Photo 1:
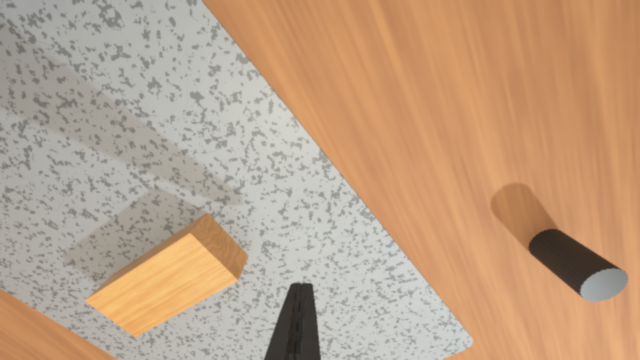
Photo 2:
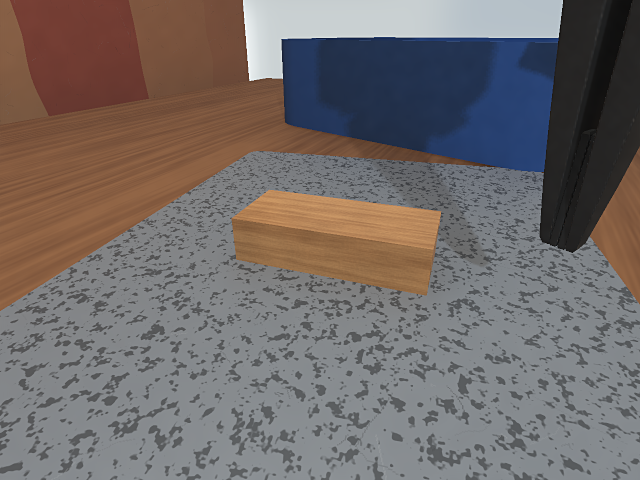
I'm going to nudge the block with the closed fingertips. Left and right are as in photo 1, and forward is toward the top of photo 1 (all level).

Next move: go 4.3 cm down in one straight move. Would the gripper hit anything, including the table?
Yes.
